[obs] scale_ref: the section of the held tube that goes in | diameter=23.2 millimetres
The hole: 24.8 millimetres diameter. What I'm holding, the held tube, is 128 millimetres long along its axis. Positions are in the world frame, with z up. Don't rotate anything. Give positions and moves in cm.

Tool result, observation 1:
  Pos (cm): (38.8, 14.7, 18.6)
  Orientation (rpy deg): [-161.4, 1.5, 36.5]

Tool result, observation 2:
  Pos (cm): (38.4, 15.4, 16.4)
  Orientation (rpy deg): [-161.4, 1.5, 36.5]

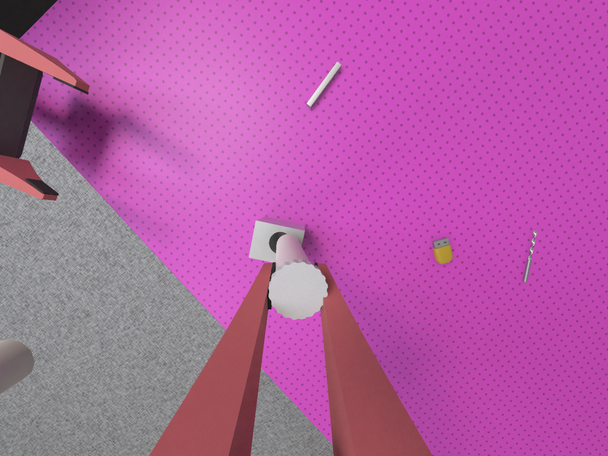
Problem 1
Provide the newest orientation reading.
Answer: [-161.4, 1.5, 36.5]
